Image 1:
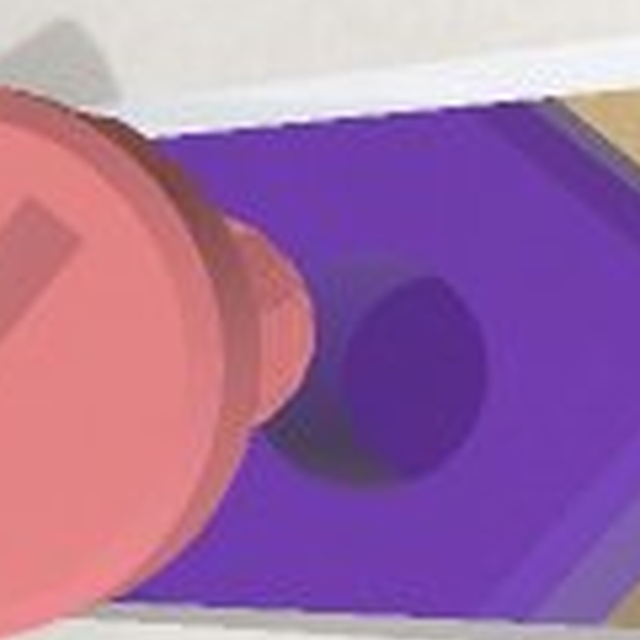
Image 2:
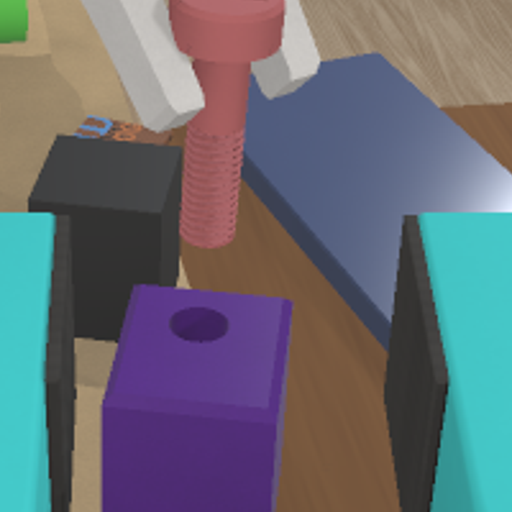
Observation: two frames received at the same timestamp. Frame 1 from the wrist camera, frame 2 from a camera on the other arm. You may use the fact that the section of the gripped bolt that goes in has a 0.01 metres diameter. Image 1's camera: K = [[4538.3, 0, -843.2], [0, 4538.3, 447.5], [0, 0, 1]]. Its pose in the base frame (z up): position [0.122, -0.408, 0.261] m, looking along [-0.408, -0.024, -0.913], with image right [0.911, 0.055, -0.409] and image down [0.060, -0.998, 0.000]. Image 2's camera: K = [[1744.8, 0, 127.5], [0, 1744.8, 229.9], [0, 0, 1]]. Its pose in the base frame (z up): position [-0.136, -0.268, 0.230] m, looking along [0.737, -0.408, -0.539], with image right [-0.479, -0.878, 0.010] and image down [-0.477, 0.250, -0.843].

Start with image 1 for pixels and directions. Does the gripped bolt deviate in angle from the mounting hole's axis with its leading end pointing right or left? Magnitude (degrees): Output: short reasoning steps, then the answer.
Leading end at (199, 328)
30 mm back along its center line: (39, 351)
If it were straight, that would be at (36, 309)
The difference has a component of 2.4 px right
At about 26.91 px/mm, that's 2.4 / 26.91 = 0.1 mm
Its tail end leans asin(0.1 / 30) = 0° that way
=> 0°

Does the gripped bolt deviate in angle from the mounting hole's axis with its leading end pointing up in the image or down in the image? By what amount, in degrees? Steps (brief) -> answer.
Leading end at (199, 328)
30 mm back along its center line: (39, 351)
If it were straight, that would be at (36, 309)
The difference has a component of 41.9 px down in the image
At about 27.13 px/mm, that's 41.9 / 27.13 = 1.5 mm
Its tail end leans asin(1.5 / 30) = 3° that way, so its leading end points up in the image
=> 3° up

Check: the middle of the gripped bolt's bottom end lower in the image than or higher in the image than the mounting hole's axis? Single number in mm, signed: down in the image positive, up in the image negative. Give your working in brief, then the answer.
Leading end at (199, 328), mounting hole at (366, 372)
Gap along the axis ≈ 22.0 mm
Pushed straight in, it lands at (292, 339)
Its miss has a component of 33.2 px up in the image
Scale that way ≈ 21.2 px/mm
Offset = 33.2 / 21.2 = 1.6 mm
=> -1.6

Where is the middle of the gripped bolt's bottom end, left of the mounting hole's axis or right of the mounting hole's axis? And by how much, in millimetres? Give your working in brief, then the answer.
Leading end at (199, 328), mounting hole at (366, 372)
Gap along the axis ≈ 22.0 mm
Pushed straight in, it lands at (292, 339)
Its miss has a component of 74.2 px left
Scale that way ≈ 21.59 px/mm
Offset = 74.2 / 21.59 = 3.4 mm
=> 3.4 mm left
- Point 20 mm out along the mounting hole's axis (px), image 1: (289, 365)
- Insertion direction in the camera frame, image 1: [0.41, 0.00, 0.91]
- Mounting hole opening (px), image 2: (199, 324)
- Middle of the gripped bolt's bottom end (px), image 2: (206, 234)
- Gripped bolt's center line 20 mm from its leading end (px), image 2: (215, 133)
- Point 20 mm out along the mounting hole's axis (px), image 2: (202, 232)
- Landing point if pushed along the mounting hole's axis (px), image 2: (202, 336)

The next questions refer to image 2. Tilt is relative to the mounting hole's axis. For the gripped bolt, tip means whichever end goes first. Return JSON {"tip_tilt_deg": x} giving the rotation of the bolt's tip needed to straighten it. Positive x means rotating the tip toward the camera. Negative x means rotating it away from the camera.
{"tip_tilt_deg": -2}

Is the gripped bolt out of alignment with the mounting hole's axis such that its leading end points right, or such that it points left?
Left
